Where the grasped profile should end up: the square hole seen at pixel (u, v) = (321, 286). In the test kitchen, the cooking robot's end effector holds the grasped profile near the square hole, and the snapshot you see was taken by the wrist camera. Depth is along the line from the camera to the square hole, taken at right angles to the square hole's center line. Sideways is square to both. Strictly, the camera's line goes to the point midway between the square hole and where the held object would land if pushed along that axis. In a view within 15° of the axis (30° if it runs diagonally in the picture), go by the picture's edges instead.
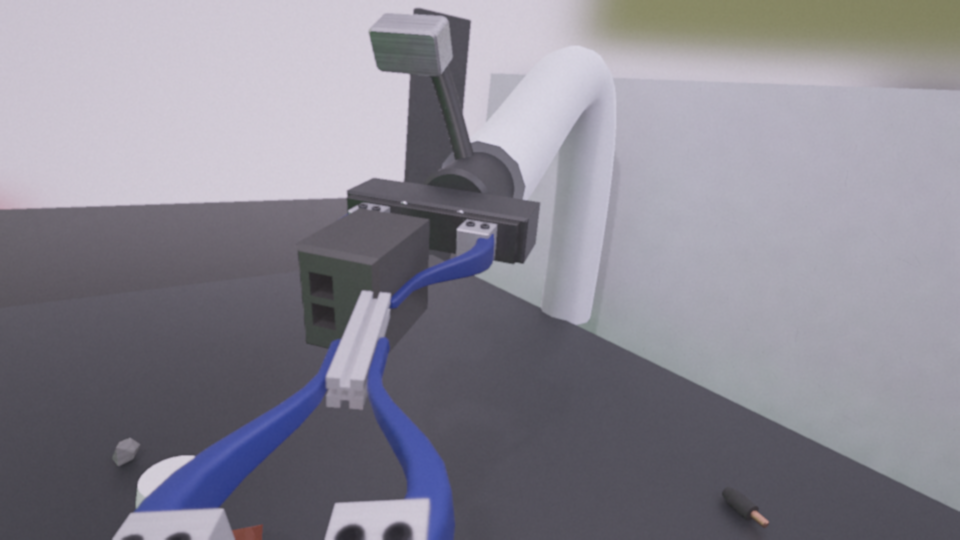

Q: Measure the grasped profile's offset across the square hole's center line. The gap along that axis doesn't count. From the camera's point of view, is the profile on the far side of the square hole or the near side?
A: The near side

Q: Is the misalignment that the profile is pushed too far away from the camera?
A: No

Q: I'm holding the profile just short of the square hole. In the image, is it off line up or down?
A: down

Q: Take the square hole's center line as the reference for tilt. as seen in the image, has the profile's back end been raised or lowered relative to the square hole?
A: it's been lowered.

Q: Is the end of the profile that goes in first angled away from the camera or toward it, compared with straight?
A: away

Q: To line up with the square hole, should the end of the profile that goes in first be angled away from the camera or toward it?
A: toward

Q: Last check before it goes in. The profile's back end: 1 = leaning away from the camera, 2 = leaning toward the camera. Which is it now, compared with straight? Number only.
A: 2

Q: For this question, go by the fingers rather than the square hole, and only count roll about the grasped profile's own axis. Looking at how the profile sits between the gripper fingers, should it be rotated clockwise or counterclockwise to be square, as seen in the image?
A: Counterclockwise
